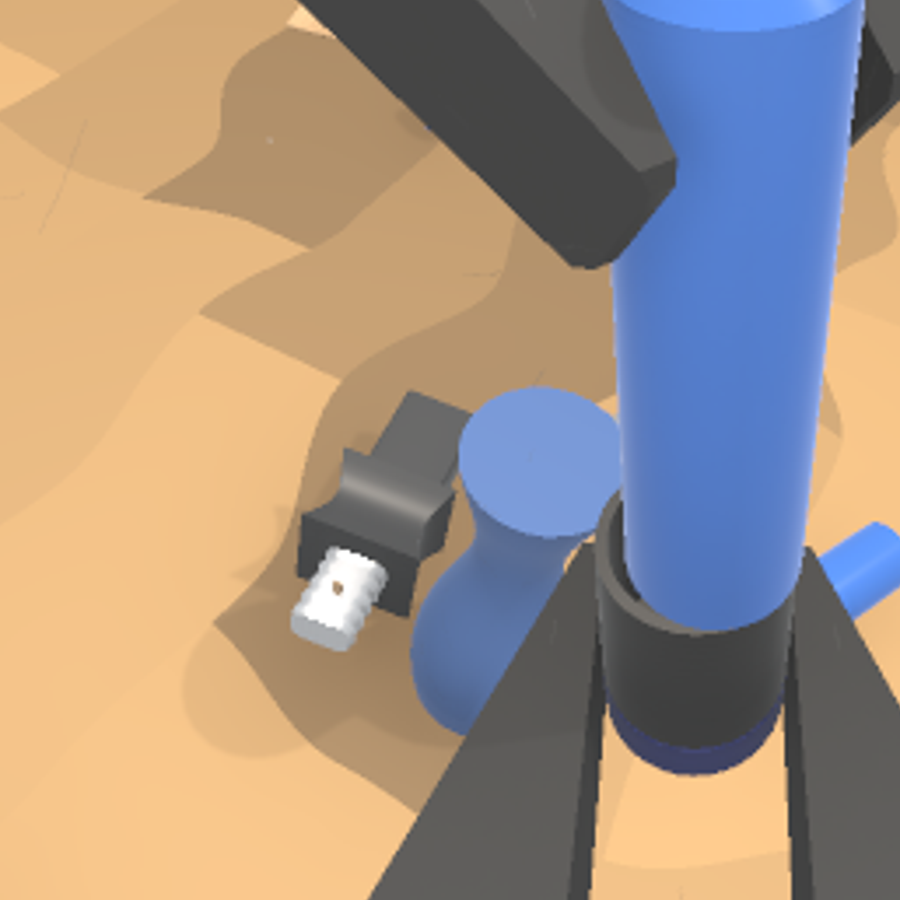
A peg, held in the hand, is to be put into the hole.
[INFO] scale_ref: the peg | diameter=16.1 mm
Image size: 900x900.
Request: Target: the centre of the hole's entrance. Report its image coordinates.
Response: [696, 539]
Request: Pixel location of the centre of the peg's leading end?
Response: [713, 555]
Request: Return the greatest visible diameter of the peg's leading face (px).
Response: 149 px
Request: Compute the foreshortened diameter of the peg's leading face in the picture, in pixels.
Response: 130 px
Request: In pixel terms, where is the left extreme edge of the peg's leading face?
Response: [639, 553]
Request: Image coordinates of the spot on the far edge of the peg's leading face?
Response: [714, 493]
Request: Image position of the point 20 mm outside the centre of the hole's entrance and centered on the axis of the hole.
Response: [698, 401]
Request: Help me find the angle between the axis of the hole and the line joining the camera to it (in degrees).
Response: 34°
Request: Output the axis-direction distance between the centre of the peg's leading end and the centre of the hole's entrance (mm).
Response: 4 mm
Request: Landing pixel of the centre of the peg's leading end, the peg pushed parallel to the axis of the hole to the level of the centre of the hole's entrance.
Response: [712, 579]
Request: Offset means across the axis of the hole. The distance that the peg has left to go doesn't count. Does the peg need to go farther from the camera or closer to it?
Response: Farther from the camera, by 4 mm.
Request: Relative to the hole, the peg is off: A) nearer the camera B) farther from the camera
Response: A
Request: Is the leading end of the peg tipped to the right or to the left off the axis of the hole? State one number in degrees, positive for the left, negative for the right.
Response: 0
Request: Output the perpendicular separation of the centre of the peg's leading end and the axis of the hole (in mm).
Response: 4 mm
